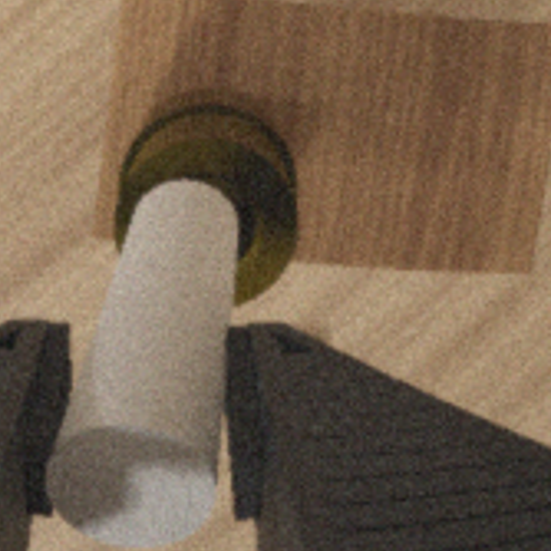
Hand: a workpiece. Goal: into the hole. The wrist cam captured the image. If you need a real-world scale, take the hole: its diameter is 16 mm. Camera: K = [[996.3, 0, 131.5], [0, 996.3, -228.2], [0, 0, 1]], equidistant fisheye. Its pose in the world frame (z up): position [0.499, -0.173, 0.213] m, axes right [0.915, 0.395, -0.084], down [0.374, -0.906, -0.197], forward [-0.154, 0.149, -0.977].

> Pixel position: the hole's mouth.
[206, 227]
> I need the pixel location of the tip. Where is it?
[185, 228]
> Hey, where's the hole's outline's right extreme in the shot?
[256, 227]
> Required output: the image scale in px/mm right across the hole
6.4
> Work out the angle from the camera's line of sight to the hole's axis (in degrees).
14.8 degrees
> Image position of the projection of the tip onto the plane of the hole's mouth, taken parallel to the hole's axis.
[186, 215]
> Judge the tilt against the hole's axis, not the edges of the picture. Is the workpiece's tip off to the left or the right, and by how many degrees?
The right, 2.6°
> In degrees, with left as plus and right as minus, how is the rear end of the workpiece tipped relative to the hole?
+2.6°
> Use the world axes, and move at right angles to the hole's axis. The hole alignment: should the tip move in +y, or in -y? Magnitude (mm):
-y, 0.6 mm
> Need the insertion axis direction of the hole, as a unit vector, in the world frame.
[0.00, 0.00, -1.00]
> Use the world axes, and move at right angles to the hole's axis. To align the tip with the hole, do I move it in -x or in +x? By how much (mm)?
+x, 3.6 mm
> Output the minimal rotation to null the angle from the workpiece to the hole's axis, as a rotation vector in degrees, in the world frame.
[-9, -1, 0]
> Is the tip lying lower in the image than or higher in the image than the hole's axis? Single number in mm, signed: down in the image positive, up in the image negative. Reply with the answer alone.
-2.0
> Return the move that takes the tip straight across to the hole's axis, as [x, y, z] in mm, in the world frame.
[3.6, -0.6, 0.0]
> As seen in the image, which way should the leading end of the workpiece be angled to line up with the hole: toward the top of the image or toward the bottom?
bottom
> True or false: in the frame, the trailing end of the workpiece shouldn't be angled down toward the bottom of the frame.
True
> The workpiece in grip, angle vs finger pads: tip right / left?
Right
